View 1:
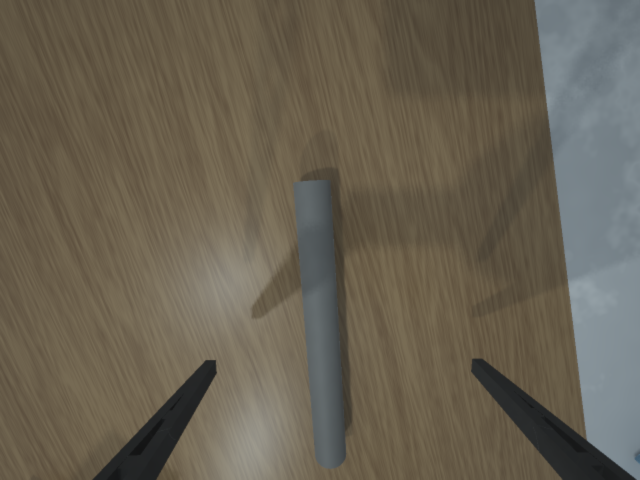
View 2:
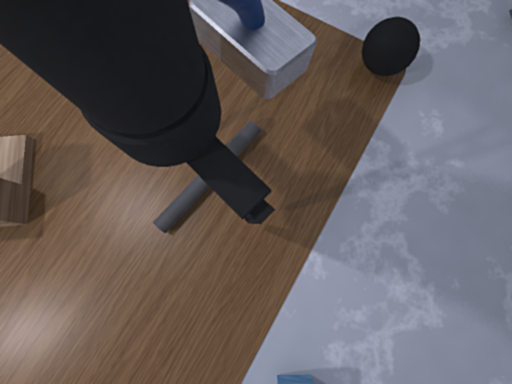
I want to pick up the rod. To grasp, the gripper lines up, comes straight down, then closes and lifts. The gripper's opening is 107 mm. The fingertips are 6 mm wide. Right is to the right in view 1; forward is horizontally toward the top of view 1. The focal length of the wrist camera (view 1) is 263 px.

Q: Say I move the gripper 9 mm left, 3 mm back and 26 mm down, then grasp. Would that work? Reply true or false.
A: true

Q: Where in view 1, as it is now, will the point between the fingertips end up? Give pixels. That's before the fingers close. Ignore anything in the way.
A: [321, 340]
